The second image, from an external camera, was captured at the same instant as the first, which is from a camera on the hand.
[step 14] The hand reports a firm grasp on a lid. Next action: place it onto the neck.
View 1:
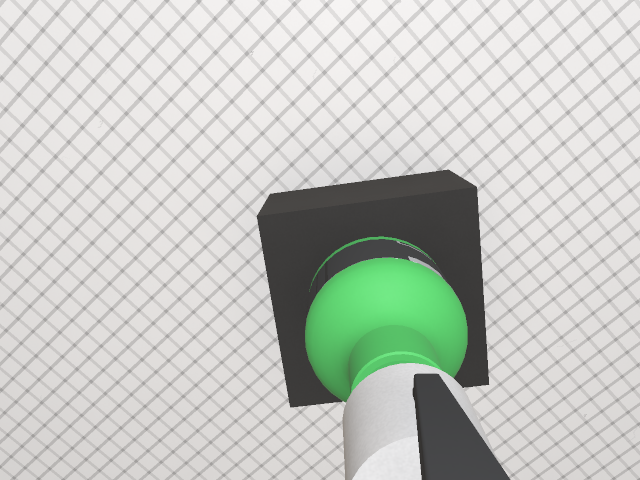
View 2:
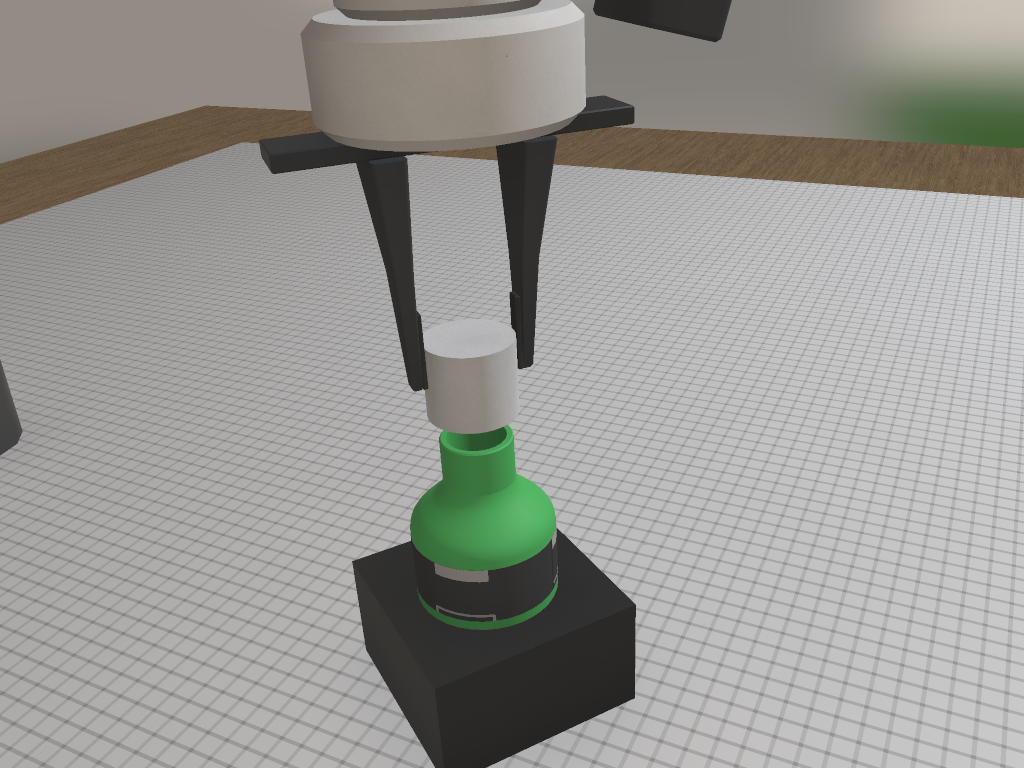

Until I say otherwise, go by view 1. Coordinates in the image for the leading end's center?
(407, 421)

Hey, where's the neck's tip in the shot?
(400, 397)

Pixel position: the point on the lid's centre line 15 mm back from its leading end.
(416, 459)

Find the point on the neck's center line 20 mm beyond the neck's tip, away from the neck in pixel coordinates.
(411, 443)

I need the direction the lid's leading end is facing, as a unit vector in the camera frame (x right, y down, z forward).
[0.01, -0.26, 0.97]

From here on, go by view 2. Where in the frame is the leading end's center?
(473, 411)

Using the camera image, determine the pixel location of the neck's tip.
(476, 435)

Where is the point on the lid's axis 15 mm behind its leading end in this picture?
(470, 374)

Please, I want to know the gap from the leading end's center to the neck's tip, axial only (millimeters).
10.4

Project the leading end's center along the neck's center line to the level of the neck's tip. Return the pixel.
(475, 435)

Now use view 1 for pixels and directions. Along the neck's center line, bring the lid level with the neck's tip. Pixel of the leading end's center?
(401, 398)

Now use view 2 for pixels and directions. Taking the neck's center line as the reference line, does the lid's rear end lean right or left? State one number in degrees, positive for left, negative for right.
-0.3

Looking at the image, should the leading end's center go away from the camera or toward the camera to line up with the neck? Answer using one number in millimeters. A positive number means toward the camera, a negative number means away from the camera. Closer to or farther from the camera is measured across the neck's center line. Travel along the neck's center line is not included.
-0.5
